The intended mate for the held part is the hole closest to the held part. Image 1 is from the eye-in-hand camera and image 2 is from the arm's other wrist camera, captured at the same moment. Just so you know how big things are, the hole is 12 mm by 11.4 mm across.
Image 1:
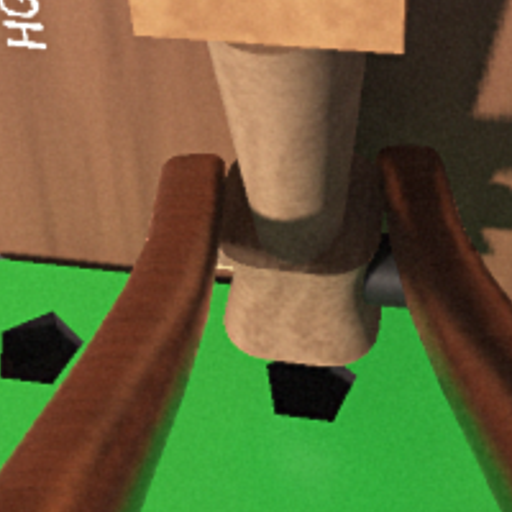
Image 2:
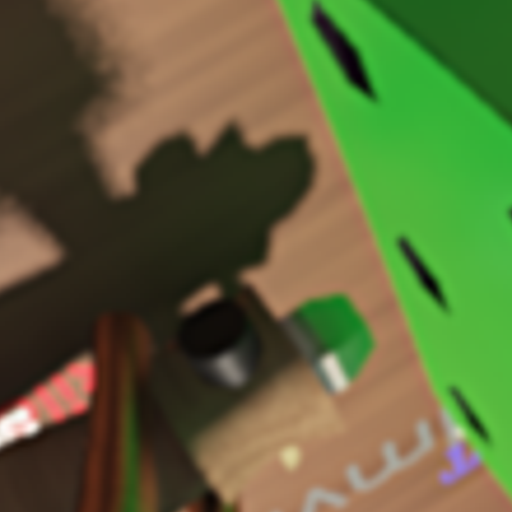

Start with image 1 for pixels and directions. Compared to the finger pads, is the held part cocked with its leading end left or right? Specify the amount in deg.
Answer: 0 degrees
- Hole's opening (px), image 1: (309, 383)
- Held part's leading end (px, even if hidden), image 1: (307, 340)
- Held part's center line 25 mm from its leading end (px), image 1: (300, 202)
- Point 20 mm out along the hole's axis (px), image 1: (304, 284)
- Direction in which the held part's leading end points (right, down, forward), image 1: [0.07, 0.79, 0.60]
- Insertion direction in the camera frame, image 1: [0.07, 0.80, 0.60]
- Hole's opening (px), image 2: (422, 272)
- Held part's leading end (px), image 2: (358, 316)
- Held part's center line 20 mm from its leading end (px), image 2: (214, 409)
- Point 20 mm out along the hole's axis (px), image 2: (281, 366)
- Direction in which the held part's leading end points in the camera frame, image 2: [0.84, -0.54, 0.05]
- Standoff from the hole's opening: 9.2 mm
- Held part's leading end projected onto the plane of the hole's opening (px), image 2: (422, 272)
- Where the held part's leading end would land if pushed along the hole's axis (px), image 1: (309, 383)
